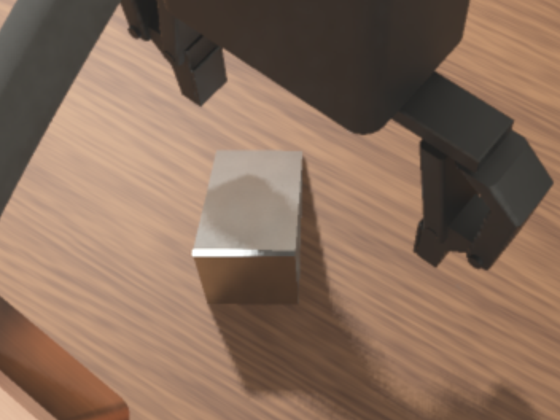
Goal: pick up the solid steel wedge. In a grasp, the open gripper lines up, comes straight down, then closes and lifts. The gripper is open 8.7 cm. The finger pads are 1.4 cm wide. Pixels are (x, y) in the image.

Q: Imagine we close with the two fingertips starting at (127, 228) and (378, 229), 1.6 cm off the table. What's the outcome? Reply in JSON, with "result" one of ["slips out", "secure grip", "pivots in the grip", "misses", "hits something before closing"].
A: {"result": "secure grip"}
